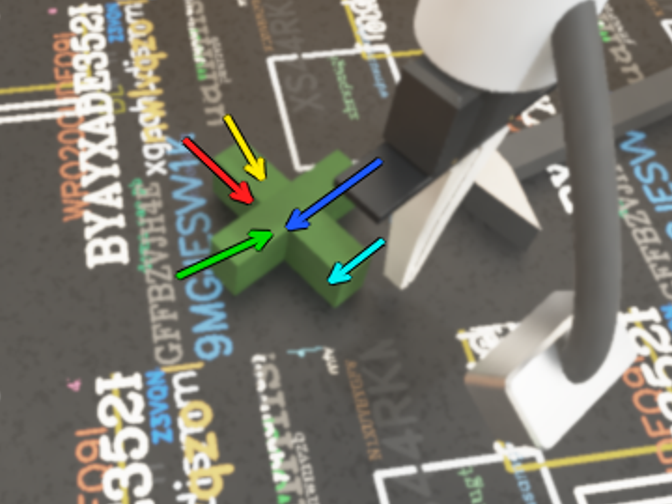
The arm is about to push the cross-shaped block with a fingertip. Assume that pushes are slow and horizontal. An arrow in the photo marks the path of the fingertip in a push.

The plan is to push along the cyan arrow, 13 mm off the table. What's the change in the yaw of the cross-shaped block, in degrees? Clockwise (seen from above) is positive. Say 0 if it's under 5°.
23
